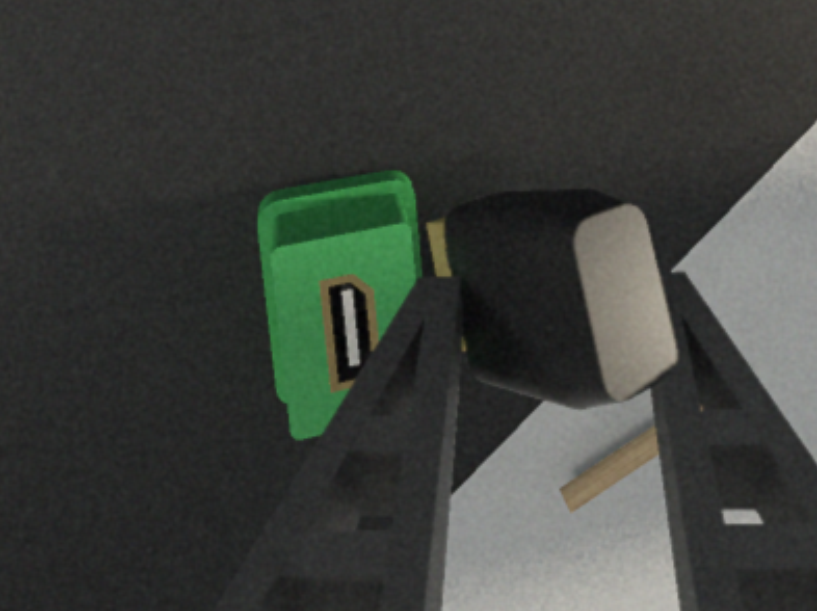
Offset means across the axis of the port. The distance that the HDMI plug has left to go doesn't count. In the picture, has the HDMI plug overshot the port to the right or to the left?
It has overshot to the right.
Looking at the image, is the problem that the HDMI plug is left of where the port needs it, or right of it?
It's right of it.
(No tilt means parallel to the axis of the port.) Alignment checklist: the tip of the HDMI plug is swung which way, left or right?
left
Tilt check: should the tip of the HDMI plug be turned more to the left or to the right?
right
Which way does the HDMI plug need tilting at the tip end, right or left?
Right
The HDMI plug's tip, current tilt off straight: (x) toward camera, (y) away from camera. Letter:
y
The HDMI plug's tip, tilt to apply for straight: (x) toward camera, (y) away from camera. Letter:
x
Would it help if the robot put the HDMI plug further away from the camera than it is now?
Yes
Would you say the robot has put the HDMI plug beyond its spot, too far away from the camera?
No
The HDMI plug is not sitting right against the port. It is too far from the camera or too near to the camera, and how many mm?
Too near to the camera, by 14 mm.
